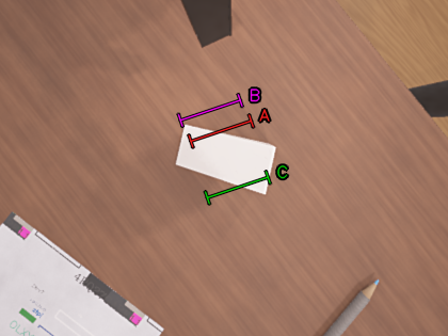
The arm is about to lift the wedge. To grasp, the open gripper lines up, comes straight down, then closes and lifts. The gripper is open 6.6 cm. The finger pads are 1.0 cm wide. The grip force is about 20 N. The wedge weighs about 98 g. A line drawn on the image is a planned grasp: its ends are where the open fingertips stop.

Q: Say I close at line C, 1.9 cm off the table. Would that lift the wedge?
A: No.
